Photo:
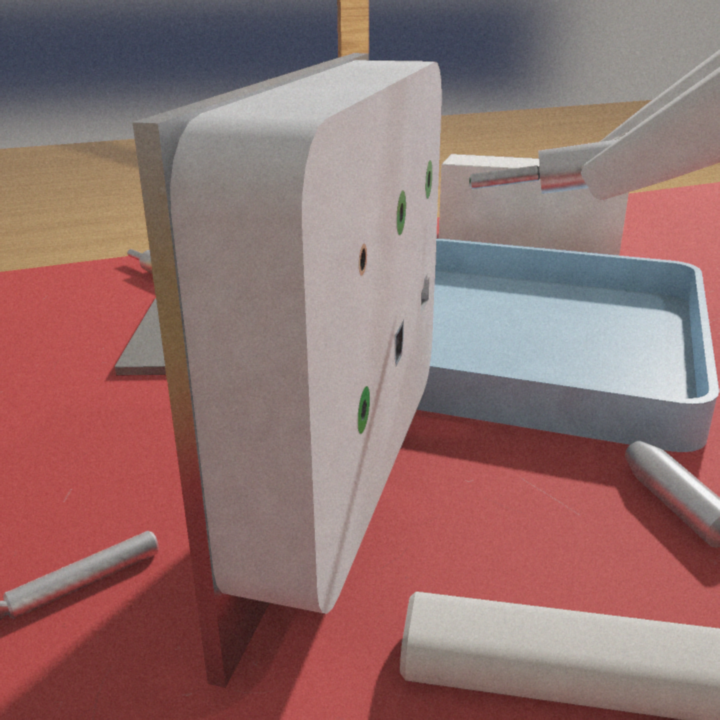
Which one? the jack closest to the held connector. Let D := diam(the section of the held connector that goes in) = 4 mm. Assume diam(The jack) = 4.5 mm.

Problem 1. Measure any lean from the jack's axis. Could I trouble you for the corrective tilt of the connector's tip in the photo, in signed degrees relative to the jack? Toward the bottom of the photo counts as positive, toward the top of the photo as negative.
-11°
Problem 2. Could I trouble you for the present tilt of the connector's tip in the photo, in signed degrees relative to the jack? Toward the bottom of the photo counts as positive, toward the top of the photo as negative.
+11°
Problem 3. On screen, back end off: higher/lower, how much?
Higher, 11°
